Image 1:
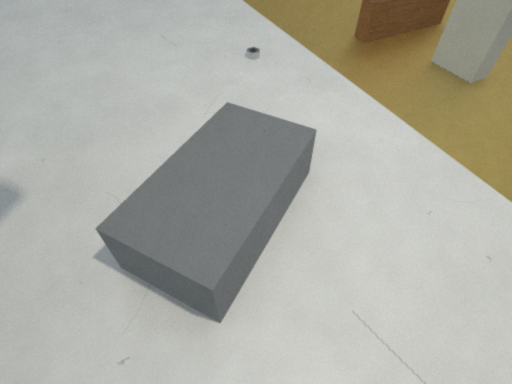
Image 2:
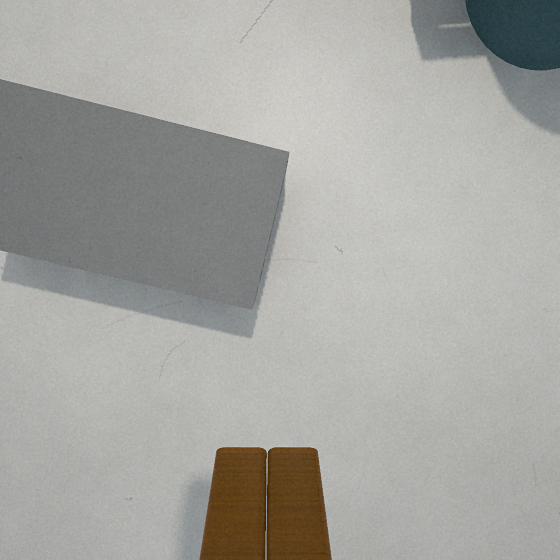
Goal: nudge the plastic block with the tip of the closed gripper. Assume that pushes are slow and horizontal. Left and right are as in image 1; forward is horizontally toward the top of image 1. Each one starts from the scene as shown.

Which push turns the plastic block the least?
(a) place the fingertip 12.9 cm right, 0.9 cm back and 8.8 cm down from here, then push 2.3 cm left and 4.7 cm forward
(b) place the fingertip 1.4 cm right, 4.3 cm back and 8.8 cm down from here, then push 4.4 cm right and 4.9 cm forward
(b)

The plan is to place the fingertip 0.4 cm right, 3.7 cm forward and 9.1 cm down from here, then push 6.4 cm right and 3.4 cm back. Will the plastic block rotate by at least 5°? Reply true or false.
true

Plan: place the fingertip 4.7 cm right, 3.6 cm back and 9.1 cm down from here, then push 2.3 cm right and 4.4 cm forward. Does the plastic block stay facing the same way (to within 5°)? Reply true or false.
true

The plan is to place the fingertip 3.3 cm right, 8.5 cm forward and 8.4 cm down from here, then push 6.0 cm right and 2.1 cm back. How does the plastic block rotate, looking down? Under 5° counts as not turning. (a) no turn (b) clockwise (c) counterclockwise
b

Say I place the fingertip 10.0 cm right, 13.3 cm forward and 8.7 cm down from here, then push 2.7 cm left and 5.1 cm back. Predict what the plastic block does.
It slides, and turns counterclockwise by about 15° (seen from above).

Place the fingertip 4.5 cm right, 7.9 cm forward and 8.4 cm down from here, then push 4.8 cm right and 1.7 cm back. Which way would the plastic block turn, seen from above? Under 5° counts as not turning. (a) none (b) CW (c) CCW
b

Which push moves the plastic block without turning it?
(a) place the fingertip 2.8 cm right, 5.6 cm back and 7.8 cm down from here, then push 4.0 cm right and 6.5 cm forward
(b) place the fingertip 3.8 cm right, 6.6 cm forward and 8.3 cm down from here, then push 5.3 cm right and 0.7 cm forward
(a)

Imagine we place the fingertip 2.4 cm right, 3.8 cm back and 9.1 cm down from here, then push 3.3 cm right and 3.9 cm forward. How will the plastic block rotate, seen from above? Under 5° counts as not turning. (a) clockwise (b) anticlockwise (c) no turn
c
